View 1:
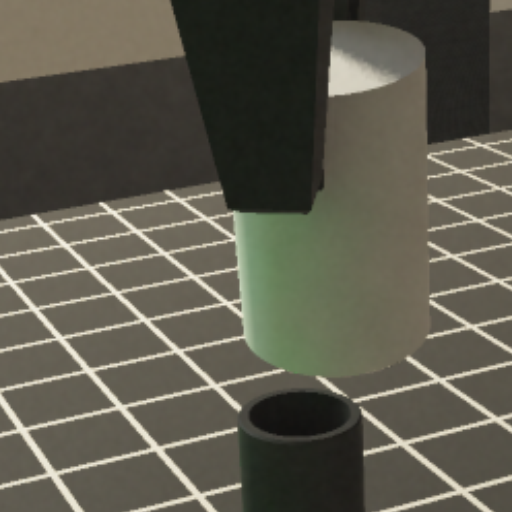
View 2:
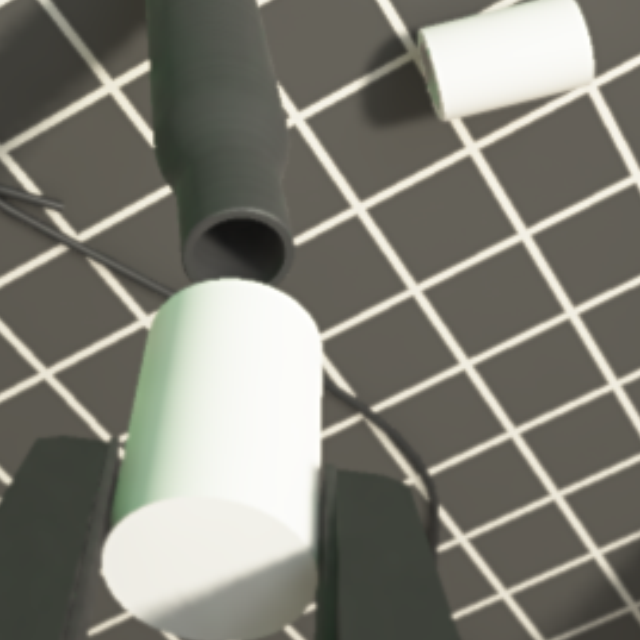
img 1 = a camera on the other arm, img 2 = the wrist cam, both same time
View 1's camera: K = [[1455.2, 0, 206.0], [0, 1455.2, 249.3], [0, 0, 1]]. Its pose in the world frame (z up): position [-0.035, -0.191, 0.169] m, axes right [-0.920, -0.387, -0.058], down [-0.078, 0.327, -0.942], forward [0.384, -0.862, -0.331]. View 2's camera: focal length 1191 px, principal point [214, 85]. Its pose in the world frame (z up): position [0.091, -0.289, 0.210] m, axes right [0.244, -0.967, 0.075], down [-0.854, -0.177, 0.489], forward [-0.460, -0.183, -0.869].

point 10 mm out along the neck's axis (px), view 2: [247, 313]
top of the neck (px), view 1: [299, 413]
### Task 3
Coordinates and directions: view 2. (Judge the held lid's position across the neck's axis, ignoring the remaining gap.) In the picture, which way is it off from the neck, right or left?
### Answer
left
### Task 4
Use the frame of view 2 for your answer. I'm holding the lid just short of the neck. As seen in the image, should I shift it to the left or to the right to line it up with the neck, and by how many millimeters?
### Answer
To the right, 1.9 mm
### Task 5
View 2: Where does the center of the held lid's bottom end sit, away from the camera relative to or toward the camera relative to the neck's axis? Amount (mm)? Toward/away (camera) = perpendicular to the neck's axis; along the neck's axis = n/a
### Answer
away, 4.0 mm
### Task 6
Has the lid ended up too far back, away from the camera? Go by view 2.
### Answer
Yes
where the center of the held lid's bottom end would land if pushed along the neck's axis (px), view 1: [339, 420]
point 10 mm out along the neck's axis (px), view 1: [295, 325]
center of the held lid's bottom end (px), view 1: [336, 327]
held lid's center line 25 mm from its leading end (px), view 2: [213, 534]
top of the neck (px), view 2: [238, 255]
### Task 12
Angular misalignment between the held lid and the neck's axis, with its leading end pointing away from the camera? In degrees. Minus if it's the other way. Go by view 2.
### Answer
1
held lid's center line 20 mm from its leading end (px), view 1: [326, 146]
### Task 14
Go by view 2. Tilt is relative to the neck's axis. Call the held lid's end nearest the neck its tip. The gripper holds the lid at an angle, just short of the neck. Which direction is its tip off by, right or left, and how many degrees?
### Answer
Right, 9 degrees
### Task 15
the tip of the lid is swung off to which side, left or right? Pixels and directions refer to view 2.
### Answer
right
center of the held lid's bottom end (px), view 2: [234, 346]
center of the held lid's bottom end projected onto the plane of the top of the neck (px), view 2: [226, 285]
